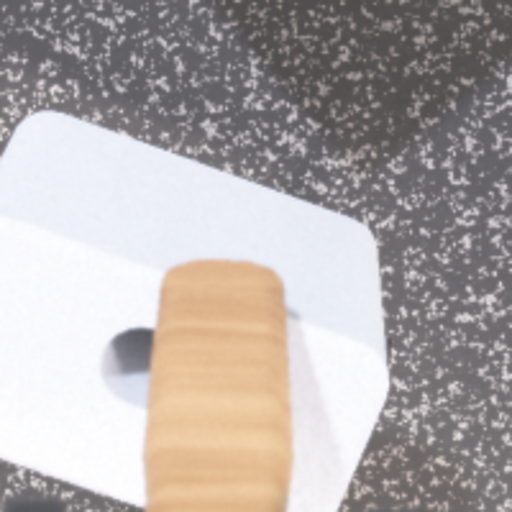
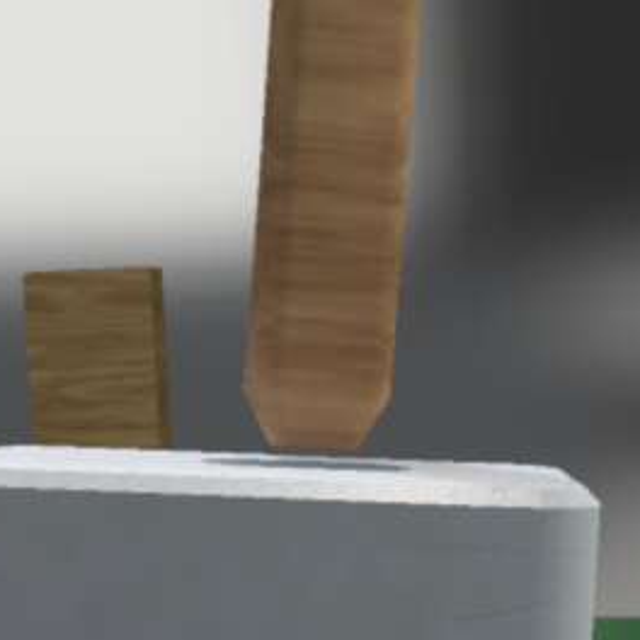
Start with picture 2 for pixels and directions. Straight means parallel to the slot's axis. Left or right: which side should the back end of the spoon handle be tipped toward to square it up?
Left
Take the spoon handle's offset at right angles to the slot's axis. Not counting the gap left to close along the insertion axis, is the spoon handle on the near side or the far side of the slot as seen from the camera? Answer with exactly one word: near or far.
far
